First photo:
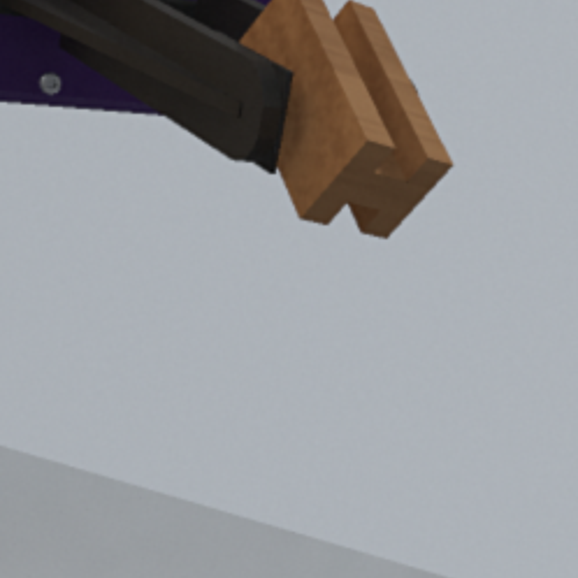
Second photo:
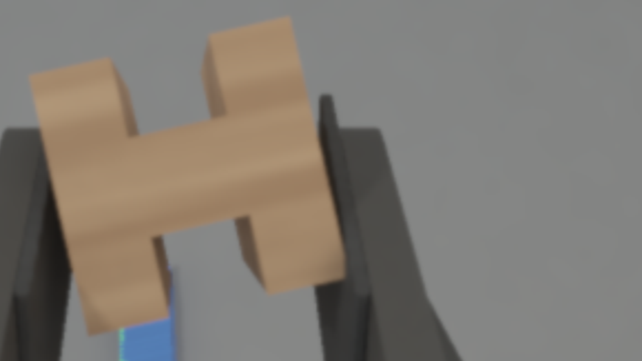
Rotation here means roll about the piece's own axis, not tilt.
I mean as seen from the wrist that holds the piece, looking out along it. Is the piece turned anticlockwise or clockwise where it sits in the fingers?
Anticlockwise

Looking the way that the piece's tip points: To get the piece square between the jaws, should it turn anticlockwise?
No

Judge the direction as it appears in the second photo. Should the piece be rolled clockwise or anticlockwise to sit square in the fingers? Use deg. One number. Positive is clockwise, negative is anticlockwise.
12.9

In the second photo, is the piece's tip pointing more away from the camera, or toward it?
Away

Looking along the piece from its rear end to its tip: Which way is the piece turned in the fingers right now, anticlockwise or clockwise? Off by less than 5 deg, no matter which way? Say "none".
Anticlockwise
